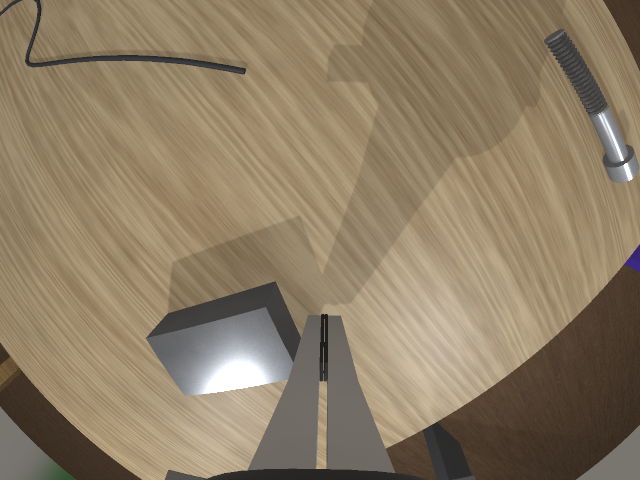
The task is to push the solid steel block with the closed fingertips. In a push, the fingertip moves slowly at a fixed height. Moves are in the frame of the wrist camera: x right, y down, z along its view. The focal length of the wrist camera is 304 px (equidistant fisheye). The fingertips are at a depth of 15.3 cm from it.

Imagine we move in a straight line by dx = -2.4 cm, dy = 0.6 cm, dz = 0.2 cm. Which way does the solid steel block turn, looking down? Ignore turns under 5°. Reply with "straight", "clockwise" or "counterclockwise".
straight
